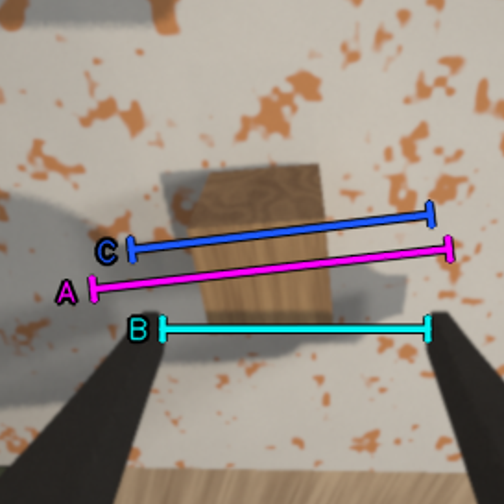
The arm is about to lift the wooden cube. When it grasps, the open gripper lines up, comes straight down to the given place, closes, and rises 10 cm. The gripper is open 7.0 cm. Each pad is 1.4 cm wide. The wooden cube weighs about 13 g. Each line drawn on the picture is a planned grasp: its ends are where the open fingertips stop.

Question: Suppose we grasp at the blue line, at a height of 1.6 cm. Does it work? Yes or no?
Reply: Yes
